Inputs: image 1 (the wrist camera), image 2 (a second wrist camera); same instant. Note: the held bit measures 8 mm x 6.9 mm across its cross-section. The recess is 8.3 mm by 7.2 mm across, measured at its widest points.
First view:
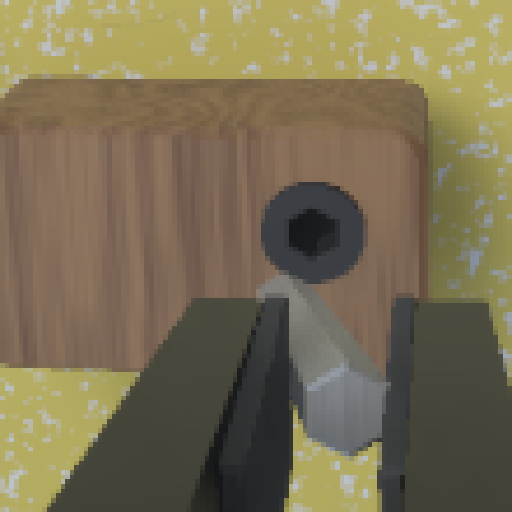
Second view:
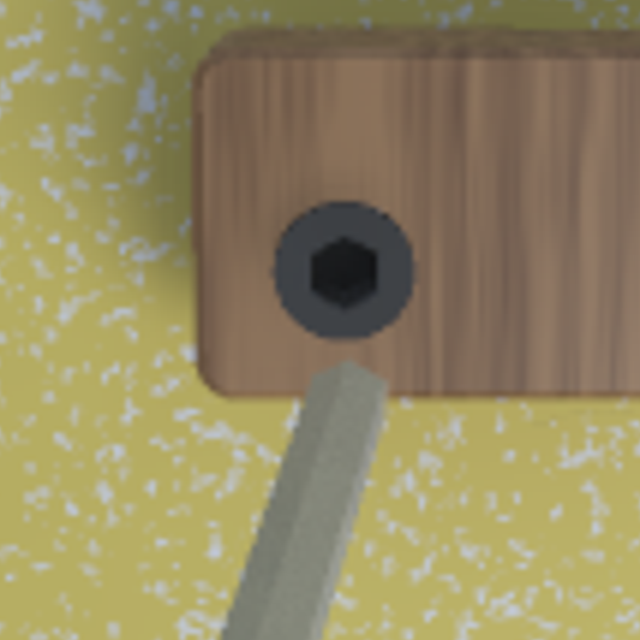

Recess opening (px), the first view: (312, 234)
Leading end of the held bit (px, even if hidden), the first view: (285, 301)
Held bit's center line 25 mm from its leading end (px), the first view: (299, 326)
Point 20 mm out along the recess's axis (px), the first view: (300, 285)
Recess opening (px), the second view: (344, 272)
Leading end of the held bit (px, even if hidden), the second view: (349, 393)
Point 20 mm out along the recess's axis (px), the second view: (344, 311)
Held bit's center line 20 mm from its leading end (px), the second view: (312, 511)
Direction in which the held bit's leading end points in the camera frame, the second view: [0.17, -0.46, 0.87]
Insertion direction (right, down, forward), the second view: [0.00, -0.19, 0.98]
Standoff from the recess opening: 36 mm
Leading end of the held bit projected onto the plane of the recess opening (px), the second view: (348, 311)
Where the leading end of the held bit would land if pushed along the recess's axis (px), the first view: (309, 206)

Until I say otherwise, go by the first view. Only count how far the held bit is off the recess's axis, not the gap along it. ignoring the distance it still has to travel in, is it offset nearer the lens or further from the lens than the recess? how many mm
nearer the lens, 4 mm

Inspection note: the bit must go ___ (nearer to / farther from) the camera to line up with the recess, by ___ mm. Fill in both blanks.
Farther from, 4 mm

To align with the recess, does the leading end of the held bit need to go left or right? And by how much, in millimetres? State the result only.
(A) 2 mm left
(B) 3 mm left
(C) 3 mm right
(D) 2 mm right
D

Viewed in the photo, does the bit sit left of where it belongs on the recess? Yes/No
Yes

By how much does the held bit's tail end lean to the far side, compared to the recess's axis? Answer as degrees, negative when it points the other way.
-18.6

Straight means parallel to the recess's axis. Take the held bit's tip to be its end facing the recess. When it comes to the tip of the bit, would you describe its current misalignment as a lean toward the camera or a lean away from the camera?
Away

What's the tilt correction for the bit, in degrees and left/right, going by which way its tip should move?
5.4° right

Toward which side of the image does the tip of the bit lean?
Left

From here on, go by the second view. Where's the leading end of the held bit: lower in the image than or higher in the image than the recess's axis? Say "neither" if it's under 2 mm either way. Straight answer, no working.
Lower

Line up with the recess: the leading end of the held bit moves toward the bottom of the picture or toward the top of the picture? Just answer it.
Up

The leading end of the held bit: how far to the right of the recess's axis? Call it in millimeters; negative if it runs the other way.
0
